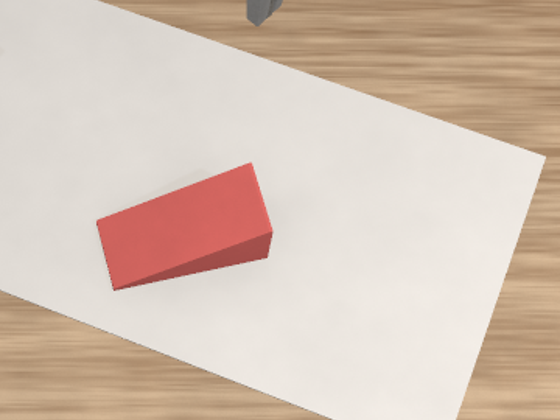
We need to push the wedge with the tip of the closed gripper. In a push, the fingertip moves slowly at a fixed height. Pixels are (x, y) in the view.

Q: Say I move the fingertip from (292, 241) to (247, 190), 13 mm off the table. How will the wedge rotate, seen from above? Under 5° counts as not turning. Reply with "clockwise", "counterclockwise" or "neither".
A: counterclockwise
